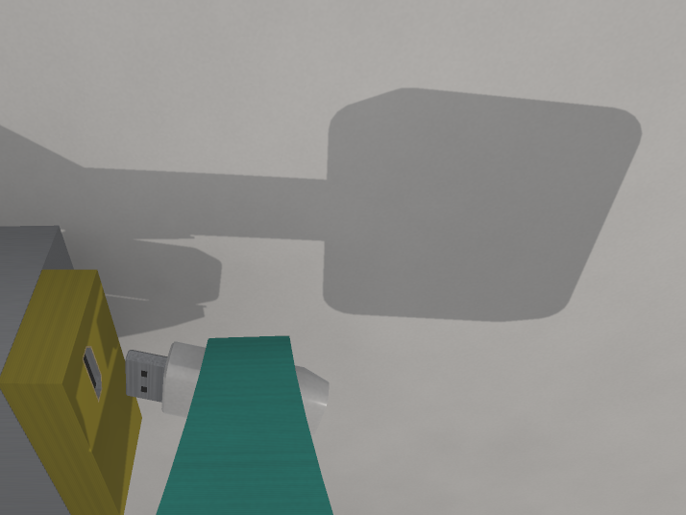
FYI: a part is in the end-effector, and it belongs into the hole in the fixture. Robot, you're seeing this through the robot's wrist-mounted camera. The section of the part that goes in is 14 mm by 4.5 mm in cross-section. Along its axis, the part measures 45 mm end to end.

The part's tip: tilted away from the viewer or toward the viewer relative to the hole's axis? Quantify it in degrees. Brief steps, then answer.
If it were straight, the part would be seen about 75° from end-on
It's seen about 81° from end-on
Its tail end leans 81 - 75 = 6° away from the viewer, so its tip points toward the viewer
=> 6 degrees toward

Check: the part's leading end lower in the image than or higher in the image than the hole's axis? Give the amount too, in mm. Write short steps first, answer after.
Tip at (128, 370), hole at (93, 371)
Gap along the axis ≈ 6.9 mm
Pushed straight in, it lands at (98, 369)
Its miss has a component of 1.3 px toward the top of the picture
Scale that way ≈ 4.46 px/mm
Offset = 1.3 / 4.46 = 0.3 mm
=> 0.3 mm higher

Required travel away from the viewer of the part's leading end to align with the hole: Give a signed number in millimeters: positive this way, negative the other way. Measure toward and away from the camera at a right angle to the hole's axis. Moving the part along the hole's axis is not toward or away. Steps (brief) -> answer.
Tip at (128, 370), hole at (93, 371)
Gap along the axis ≈ 6.9 mm
Pushed straight in, it lands at (98, 369)
Its miss has a component of 4.5 px away from the viewer
Scale that way ≈ 1.37 px/mm
Offset = 4.5 / 1.37 = 3.3 mm
=> -3.3

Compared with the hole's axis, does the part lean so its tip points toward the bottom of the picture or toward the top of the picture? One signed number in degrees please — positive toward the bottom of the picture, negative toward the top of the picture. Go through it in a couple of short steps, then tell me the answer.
Tip at (128, 370)
30 mm back along its center line: (257, 396)
If it were straight, that would be at (260, 370)
The difference has a component of 25.7 px toward the bottom of the picture
At about 4.48 px/mm, that's 25.7 / 4.48 = 5.7 mm
Its tail end leans asin(5.7 / 30) = 11° that way, so its tip points toward the top of the picture
=> -11

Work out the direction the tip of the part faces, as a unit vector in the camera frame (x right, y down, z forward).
[-0.98, -0.20, 0.01]
